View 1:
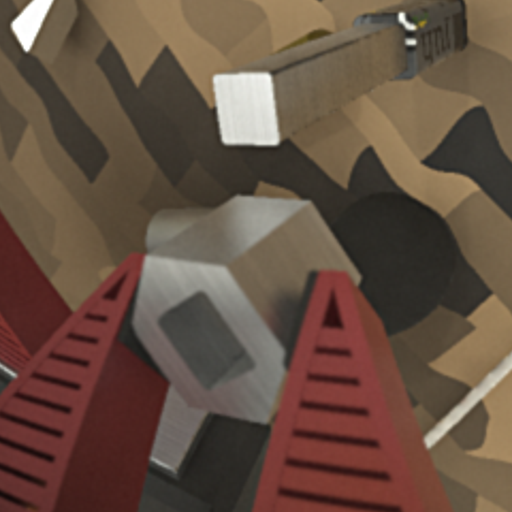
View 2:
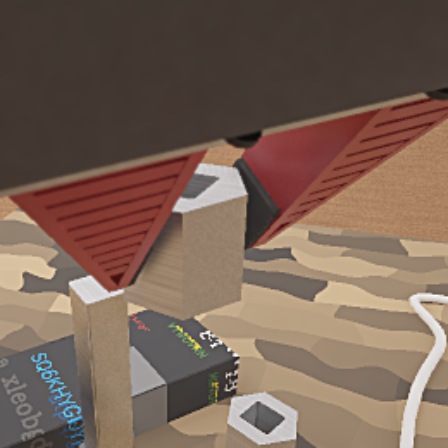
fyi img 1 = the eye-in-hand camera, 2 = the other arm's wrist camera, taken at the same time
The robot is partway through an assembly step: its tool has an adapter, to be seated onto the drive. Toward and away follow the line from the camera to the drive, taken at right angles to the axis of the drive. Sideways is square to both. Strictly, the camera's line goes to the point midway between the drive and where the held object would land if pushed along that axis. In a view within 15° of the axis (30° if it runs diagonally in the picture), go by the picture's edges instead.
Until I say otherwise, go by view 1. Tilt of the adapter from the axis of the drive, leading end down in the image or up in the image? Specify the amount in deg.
Down, 1°
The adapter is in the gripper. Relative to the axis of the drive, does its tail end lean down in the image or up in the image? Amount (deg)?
Up, 1°
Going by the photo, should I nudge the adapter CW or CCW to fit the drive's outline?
Nudge it 29° CW.
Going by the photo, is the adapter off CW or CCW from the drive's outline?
It's off 29° CCW.
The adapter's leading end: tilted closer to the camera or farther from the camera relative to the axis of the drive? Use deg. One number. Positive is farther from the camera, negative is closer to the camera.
-1
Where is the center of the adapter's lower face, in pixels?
(286,268)
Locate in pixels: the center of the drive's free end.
(245,109)
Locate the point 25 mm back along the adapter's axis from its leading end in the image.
(205,341)
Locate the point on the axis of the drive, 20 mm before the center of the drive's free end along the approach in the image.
(179,140)
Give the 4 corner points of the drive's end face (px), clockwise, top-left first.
(212,75), (270,72), (279,144), (222,144)
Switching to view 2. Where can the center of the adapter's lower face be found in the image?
(179,283)
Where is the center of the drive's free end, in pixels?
(97,286)
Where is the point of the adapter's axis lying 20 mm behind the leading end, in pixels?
(179,206)
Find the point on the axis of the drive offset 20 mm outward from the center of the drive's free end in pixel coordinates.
(92,221)
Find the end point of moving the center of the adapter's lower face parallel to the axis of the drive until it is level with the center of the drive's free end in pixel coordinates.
(179,322)
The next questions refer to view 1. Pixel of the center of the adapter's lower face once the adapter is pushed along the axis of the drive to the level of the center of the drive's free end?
(314,242)
